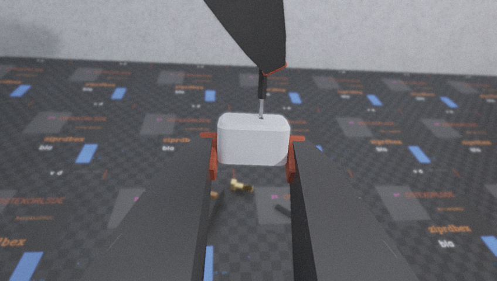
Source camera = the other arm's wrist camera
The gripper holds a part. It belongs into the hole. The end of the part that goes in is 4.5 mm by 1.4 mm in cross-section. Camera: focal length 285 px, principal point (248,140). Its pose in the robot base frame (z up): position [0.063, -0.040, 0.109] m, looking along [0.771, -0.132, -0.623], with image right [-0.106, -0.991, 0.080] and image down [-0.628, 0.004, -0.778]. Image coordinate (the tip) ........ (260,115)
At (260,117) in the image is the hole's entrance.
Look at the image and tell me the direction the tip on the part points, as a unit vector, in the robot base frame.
[-0.40, 0.02, -0.92]
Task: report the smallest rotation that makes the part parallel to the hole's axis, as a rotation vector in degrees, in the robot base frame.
[-1, -7, 0]
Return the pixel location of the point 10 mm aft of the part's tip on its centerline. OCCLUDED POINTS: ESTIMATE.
(262,90)
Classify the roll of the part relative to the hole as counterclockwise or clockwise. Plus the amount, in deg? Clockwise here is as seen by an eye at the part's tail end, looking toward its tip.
Hard to tell from this view: probably between 24° clockwise and 19° counterclockwise. A closer look or another angle would help.
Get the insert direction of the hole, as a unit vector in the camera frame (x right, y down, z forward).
[-0.05, 0.93, 0.38]
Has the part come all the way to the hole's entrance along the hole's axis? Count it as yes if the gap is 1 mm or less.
Yes
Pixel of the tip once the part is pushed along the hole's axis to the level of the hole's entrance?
(260,115)
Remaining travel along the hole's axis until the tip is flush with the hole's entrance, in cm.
0.0 cm
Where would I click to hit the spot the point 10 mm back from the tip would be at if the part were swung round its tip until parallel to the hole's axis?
(262,90)
